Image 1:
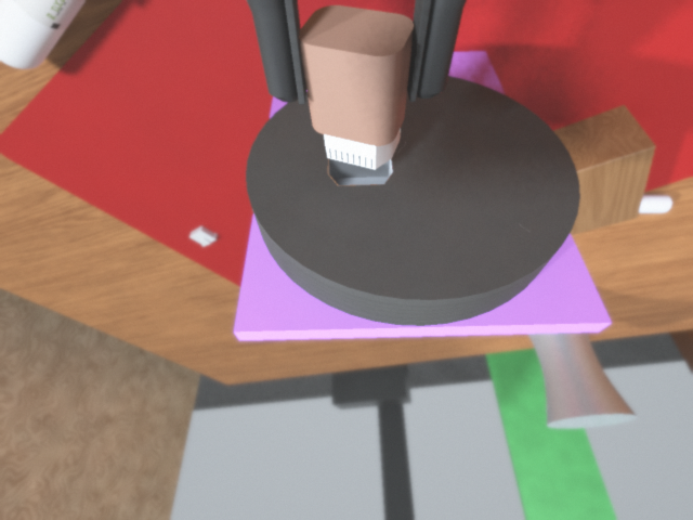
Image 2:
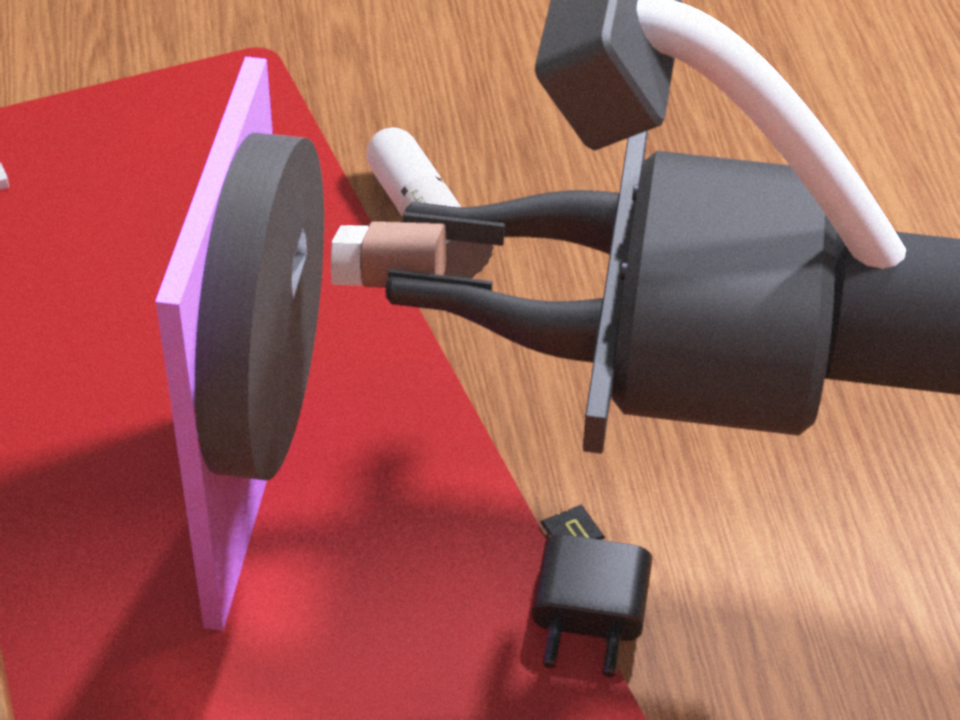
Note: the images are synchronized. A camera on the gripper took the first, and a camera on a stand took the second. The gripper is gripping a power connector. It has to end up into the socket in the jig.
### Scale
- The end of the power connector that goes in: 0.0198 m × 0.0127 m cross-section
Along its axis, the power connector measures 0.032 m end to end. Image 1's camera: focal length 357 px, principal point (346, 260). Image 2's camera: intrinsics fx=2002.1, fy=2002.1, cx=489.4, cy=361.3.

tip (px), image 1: (359, 148)
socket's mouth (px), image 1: (360, 170)
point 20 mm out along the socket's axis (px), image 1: (361, 113)
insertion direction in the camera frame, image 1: [0.02, 0.56, 0.83]
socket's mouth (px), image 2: (298, 260)
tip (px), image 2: (337, 253)
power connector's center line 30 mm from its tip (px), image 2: (434, 256)
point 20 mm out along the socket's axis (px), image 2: (362, 268)
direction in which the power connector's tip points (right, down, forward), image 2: [-0.99, -0.04, 0.12]
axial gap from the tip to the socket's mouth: 12.0 mm
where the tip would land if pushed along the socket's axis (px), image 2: (298, 248)
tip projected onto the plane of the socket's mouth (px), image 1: (358, 180)
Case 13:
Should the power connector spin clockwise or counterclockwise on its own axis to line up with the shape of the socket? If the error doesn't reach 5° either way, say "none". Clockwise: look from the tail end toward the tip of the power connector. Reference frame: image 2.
counterclockwise
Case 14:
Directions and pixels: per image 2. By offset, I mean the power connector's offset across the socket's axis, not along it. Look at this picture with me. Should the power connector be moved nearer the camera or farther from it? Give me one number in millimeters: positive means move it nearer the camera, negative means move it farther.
-2.6 mm
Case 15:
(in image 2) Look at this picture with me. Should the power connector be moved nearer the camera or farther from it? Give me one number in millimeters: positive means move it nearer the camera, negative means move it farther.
-2.6 mm
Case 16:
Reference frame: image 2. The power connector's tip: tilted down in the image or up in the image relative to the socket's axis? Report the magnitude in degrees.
down, 5°
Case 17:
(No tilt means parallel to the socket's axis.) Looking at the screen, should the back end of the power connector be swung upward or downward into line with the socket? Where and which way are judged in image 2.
downward
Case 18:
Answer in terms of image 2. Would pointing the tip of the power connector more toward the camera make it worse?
No
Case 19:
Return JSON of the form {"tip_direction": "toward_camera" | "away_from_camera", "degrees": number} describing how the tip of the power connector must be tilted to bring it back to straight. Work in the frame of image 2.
{"tip_direction": "toward_camera", "degrees": 2}
